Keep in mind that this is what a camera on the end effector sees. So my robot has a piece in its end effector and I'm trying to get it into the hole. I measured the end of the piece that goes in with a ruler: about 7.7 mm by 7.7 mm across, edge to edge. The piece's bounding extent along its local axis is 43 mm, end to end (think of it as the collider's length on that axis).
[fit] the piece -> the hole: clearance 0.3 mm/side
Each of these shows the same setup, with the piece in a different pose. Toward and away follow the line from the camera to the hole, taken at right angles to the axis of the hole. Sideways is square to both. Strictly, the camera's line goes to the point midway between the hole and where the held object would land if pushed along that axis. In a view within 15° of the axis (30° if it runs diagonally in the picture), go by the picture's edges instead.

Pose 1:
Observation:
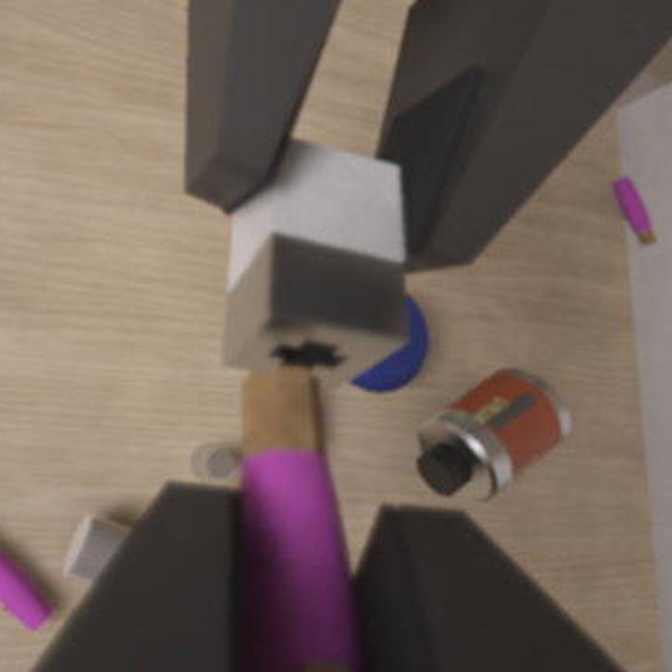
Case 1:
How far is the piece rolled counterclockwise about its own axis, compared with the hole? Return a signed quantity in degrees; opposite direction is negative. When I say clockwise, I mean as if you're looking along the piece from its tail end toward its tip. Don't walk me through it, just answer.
3.0
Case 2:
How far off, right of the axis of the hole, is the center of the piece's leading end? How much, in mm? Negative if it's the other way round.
-3.0
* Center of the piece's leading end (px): (279, 379)
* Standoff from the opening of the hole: 3.4 mm

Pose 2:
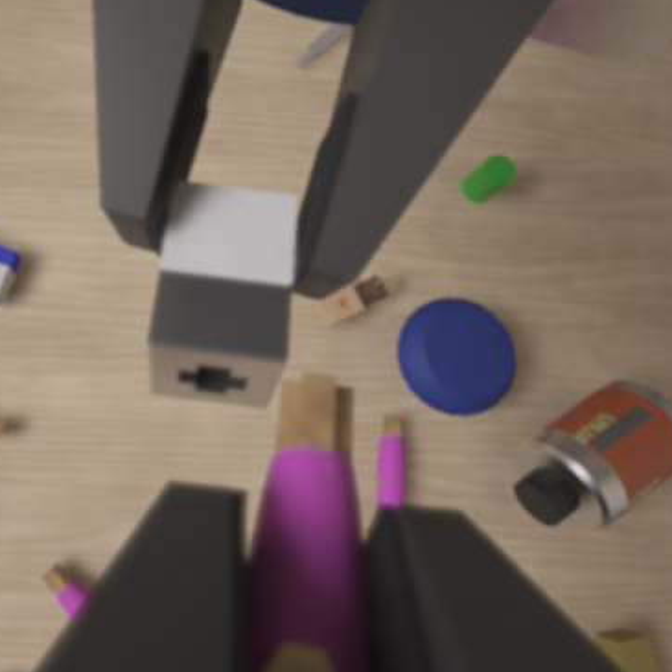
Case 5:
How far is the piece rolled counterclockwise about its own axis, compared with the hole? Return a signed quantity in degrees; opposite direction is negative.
8.9
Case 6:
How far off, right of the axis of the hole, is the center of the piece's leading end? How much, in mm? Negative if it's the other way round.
12.0
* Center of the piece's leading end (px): (316, 390)
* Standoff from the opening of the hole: 1.7 mm

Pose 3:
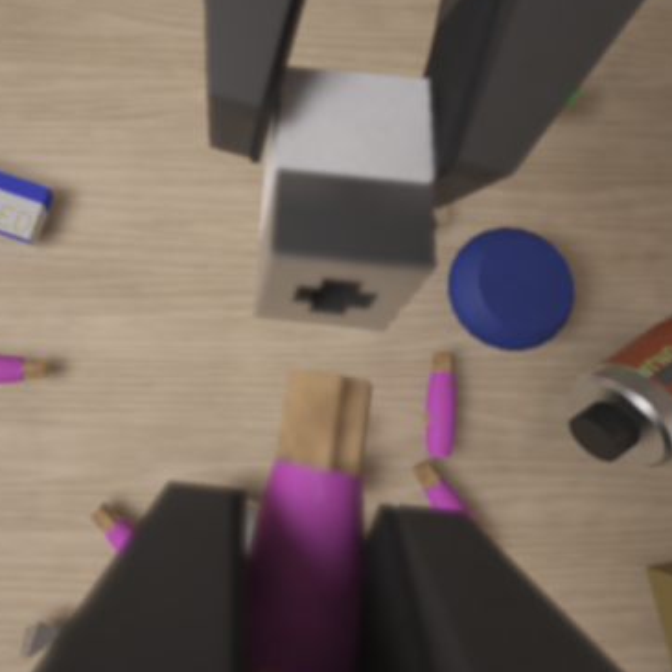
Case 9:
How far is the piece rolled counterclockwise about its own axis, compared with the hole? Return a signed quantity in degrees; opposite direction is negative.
22.1
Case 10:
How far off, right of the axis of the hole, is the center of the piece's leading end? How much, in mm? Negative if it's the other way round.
-0.1
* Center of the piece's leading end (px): (330, 376)
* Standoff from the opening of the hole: 8.8 mm

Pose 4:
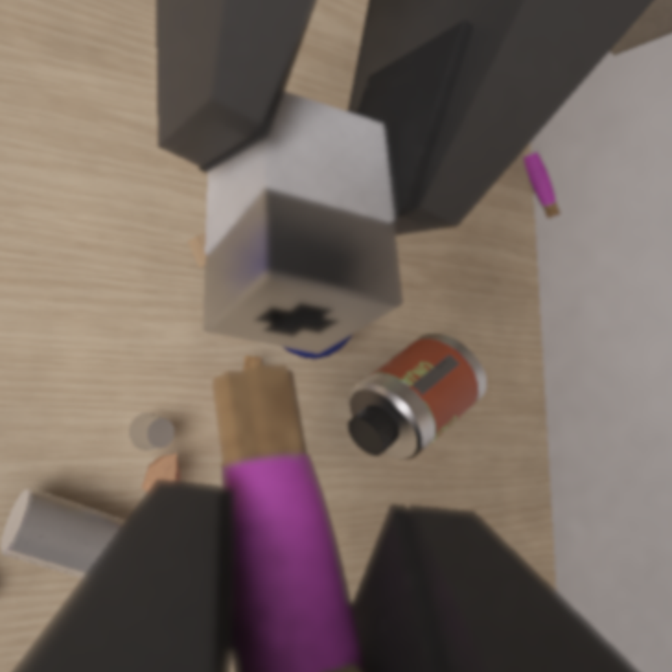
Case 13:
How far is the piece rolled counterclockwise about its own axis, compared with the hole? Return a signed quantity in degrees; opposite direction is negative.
-2.8
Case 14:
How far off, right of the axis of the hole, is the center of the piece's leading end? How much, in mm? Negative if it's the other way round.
-4.8
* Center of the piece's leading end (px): (252, 374)
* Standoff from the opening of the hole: 6.3 mm

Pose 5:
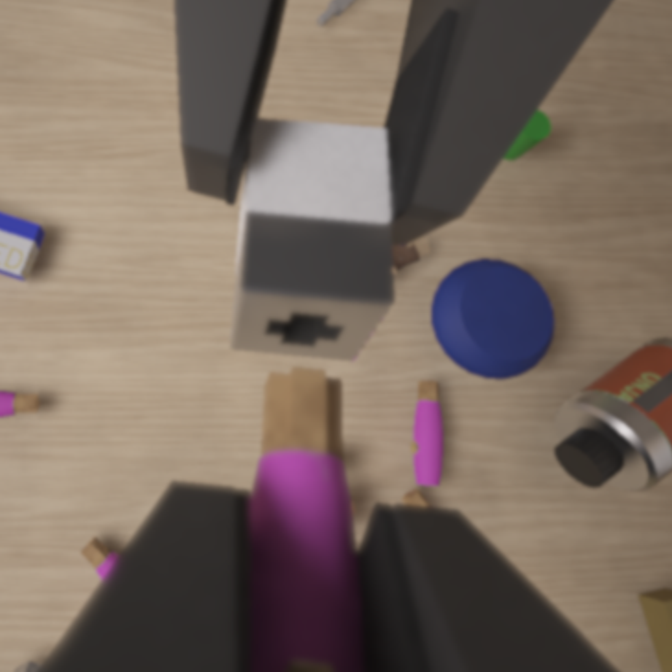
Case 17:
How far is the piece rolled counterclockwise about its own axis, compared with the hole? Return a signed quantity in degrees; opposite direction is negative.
0.0
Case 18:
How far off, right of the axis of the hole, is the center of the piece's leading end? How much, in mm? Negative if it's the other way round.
0.0
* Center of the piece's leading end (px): (302, 380)
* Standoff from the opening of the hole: 6.0 mm

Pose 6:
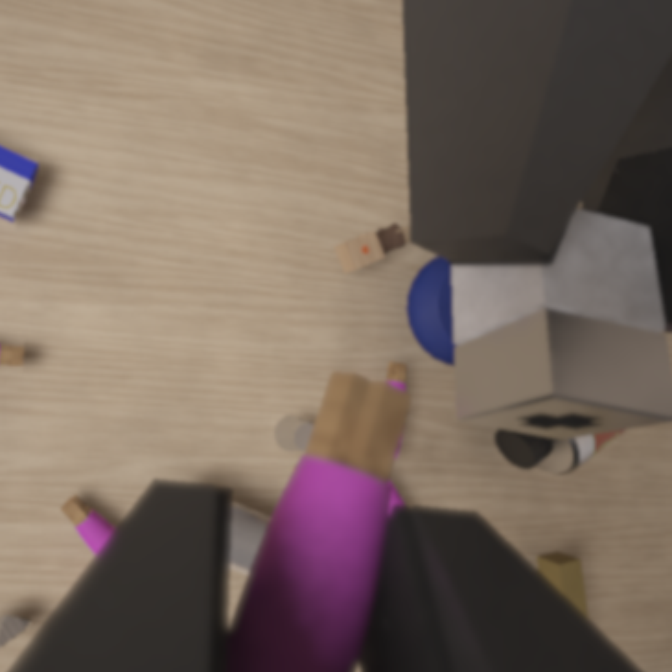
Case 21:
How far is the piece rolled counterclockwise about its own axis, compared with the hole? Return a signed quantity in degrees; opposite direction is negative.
-15.3
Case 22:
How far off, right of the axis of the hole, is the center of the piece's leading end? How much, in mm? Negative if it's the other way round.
-18.2
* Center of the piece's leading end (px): (371, 386)
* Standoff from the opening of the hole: 1.2 mm

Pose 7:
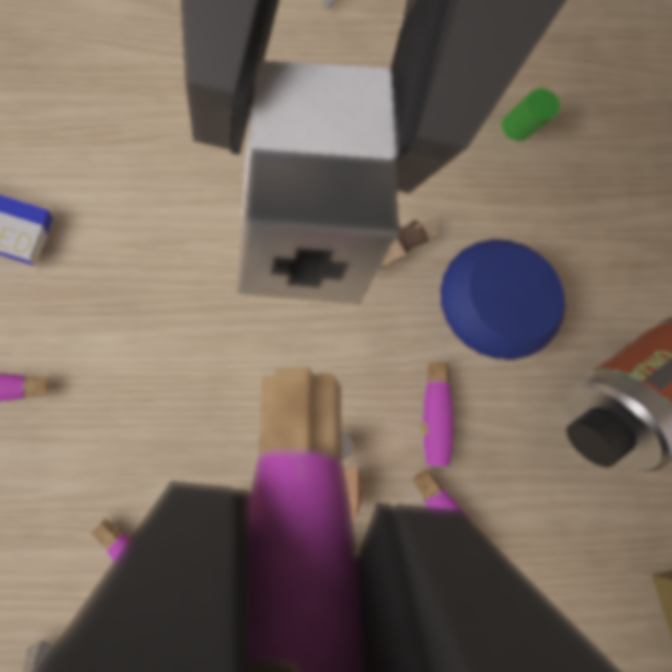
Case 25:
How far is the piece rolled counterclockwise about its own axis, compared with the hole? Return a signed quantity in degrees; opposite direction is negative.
24.2
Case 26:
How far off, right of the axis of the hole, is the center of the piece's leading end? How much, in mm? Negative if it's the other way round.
-0.6
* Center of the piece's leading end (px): (301, 379)
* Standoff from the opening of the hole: 12.5 mm

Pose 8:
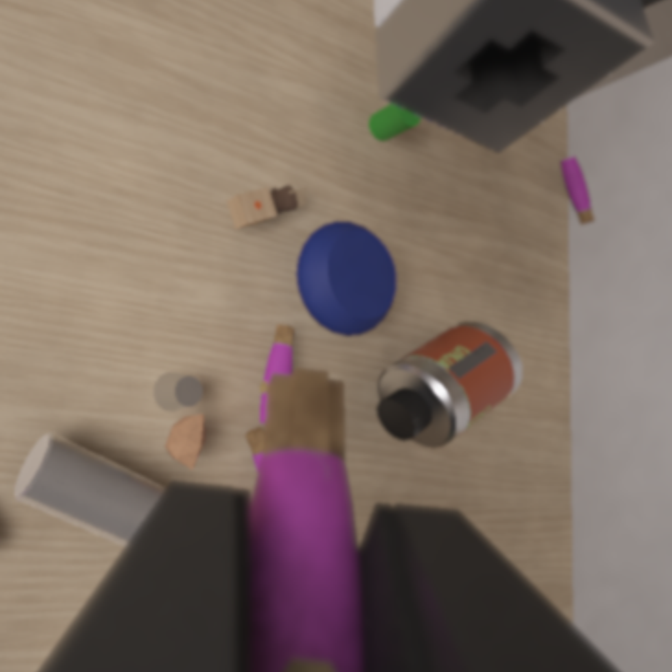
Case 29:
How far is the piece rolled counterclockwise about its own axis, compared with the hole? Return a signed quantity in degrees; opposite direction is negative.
23.0
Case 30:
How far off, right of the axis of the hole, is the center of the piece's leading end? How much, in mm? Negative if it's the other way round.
-20.2
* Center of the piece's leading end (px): (305, 382)
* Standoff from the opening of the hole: 22.4 mm
